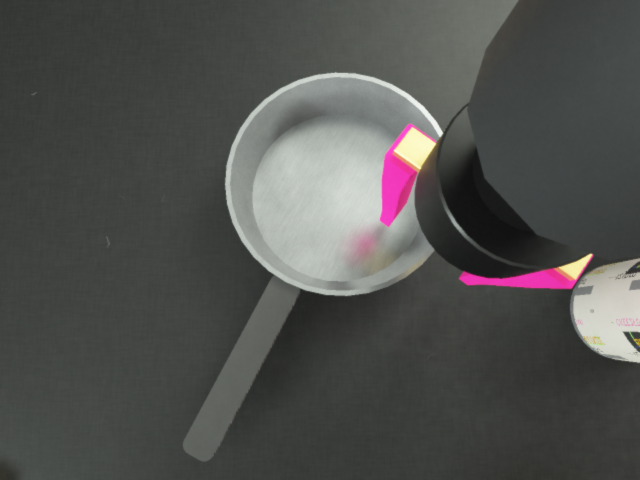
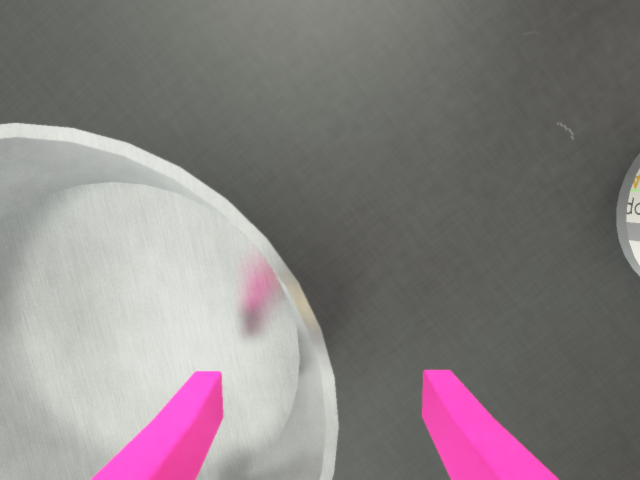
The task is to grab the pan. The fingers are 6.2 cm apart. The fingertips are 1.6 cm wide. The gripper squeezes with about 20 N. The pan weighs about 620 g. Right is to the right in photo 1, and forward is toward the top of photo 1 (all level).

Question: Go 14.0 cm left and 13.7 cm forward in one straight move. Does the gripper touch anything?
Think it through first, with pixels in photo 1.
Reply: Path of the gripper's tip: (429, 244) to (242, 69)
Height above the table: 3.7 cm to 3.7 cm
After 2.7 cm, a finger hits the pan at (435, 249).
Answer: Yes
